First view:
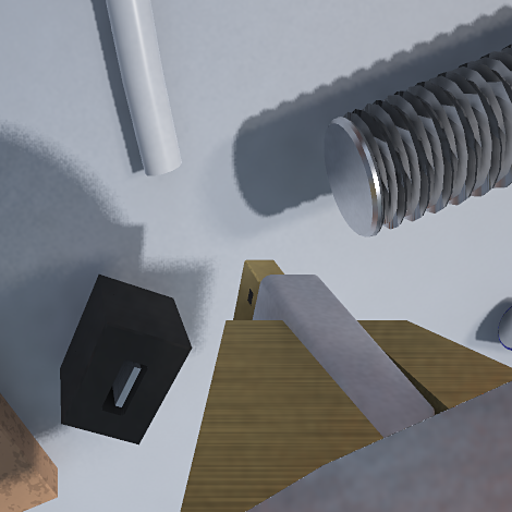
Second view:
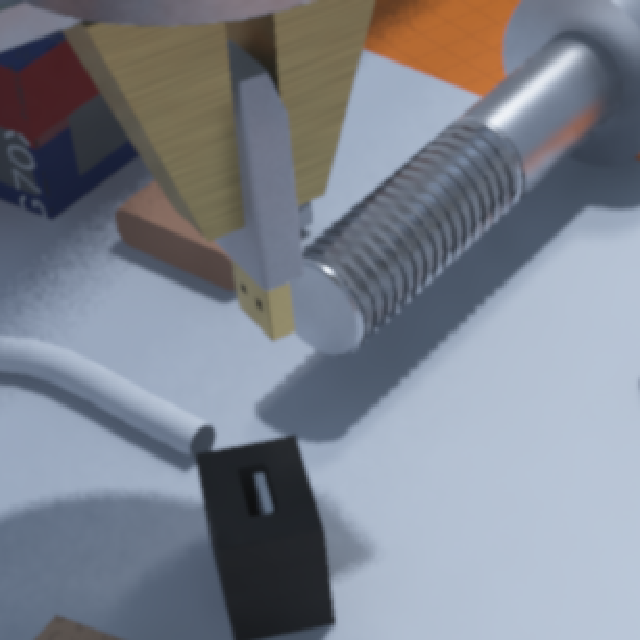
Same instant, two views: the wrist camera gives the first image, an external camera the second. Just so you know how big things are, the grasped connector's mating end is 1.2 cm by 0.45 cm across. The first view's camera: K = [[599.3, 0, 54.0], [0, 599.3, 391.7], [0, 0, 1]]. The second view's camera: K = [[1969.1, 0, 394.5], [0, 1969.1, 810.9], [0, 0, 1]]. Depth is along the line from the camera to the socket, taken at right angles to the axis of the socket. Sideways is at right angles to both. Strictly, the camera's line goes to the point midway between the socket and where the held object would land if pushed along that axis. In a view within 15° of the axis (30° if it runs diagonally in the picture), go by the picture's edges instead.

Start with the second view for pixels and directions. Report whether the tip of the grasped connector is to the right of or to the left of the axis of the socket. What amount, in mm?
Right, 5.4 mm
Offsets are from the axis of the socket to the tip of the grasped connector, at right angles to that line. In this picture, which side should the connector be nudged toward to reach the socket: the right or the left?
It should be nudged toward the left.
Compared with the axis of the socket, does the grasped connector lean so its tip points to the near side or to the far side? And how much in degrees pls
0 deg
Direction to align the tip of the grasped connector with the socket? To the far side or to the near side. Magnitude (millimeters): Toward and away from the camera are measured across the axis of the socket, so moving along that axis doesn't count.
Near side, 29.7 mm
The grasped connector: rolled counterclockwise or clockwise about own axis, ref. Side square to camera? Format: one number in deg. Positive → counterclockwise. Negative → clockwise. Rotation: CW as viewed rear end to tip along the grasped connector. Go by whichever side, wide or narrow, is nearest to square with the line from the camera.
25
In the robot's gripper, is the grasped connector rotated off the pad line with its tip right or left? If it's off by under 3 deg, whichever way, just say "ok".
ok
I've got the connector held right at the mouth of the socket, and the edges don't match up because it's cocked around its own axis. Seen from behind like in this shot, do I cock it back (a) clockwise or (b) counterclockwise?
a
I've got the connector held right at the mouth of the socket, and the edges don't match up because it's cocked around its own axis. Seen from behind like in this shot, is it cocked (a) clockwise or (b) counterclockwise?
b
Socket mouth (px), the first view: x=124, y=388
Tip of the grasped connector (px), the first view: x=251, y=295
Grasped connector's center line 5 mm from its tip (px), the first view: x=261, y=311
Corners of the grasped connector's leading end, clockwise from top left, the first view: x=244, y=259, x=274, y=259, x=258, y=329, x=230, y=330
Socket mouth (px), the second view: x=258, y=489
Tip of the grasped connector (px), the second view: x=266, y=319
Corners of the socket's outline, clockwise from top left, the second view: x=236, y=468, x=266, y=462, x=279, y=511, x=249, y=517
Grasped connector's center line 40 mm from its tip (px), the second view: x=239, y=101
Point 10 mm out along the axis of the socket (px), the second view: x=250, y=441
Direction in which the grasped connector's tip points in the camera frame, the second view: [0.06, 0.64, 0.77]
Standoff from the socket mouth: 11.0 mm
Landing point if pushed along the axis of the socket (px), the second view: x=274, y=373
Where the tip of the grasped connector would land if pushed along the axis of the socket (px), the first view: x=233, y=267
